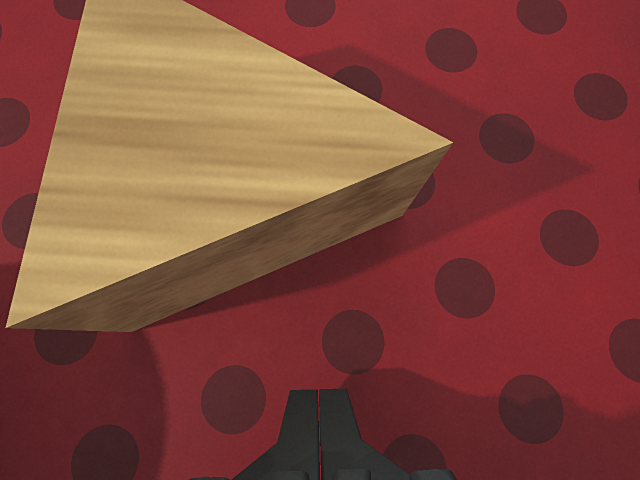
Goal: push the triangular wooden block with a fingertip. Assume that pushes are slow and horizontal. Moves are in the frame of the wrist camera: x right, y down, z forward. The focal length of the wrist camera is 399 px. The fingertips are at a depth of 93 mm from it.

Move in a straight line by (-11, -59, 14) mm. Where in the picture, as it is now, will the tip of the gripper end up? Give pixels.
(276, 165)

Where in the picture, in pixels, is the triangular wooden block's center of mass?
(217, 175)

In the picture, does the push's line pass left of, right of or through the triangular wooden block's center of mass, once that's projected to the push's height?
Right of it

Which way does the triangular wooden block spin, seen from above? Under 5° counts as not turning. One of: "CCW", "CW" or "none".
CCW
